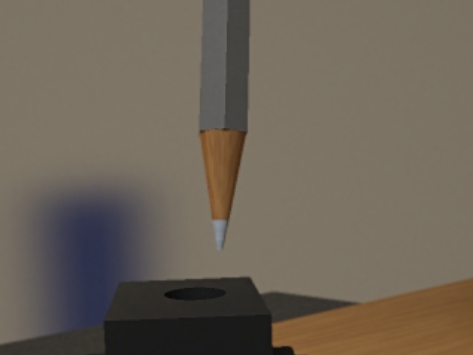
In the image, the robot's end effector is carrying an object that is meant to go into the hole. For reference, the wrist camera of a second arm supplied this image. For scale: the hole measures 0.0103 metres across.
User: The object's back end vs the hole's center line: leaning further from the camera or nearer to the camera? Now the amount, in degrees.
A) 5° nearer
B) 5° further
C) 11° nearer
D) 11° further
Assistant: D
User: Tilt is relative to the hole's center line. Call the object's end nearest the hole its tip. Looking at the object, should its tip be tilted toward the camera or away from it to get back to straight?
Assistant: away
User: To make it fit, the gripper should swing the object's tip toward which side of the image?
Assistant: Right
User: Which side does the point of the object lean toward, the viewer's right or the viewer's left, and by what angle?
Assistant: The viewer's left, 4°
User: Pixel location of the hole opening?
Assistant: (195,293)
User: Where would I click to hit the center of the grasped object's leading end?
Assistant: (219,249)
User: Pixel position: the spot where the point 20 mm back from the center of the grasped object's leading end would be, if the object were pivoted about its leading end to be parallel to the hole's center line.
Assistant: (214,124)
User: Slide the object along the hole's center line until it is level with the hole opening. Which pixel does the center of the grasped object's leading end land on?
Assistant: (221,294)
